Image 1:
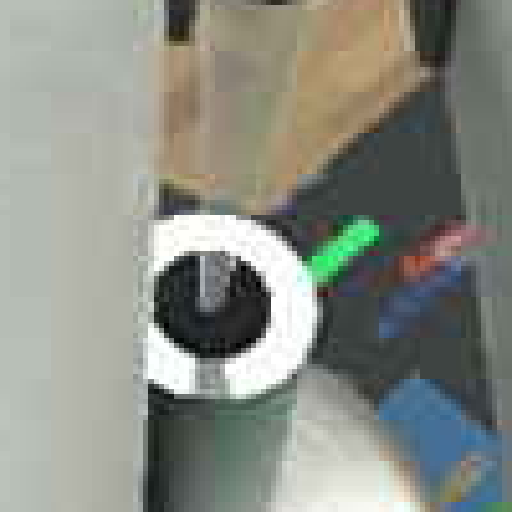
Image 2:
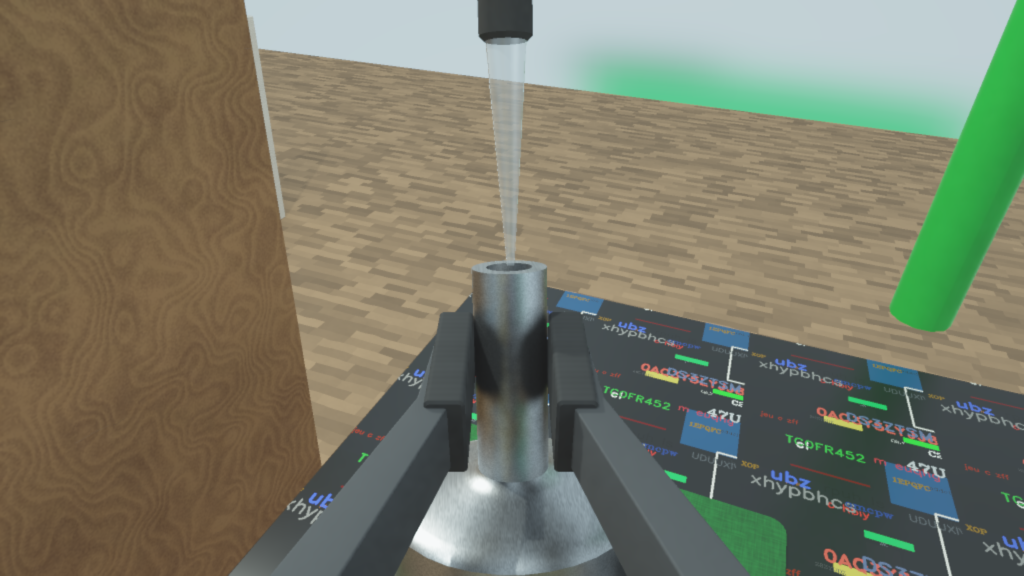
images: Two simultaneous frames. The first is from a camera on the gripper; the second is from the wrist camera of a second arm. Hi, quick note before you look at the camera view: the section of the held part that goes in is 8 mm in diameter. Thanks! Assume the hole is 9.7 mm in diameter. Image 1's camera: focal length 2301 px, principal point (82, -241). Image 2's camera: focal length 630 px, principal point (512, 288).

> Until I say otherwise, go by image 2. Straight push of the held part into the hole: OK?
Yes. It's lined up and straight, so guide it straight in.
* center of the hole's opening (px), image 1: (211, 303)
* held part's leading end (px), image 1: (210, 304)
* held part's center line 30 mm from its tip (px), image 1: (247, 74)
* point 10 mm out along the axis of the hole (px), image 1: (222, 234)
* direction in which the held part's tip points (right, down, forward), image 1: [-0.04, 0.68, 0.73]
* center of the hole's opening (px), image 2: (509, 266)
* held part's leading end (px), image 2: (510, 264)
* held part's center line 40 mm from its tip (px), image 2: (506, 62)
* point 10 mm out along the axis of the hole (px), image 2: (508, 218)
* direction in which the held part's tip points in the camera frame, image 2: [0.02, 0.98, 0.21]
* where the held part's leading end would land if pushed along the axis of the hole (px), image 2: (510, 266)
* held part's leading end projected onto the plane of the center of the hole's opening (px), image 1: (209, 306)
